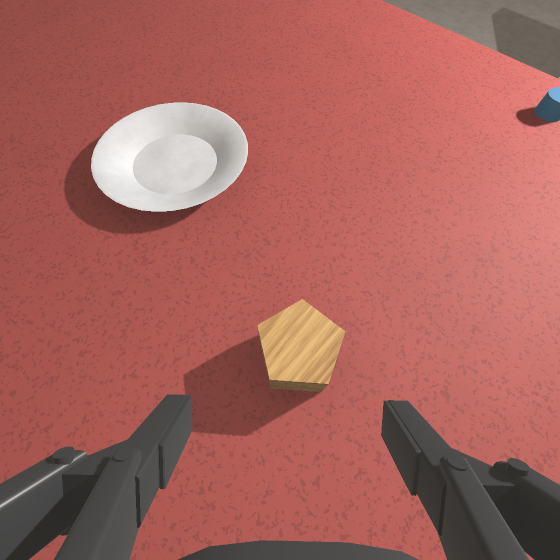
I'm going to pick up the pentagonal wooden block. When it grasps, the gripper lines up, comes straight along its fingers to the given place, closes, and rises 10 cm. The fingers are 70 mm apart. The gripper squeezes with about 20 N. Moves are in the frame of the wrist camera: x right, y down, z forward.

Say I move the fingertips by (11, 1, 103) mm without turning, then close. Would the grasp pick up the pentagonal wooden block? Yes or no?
Yes
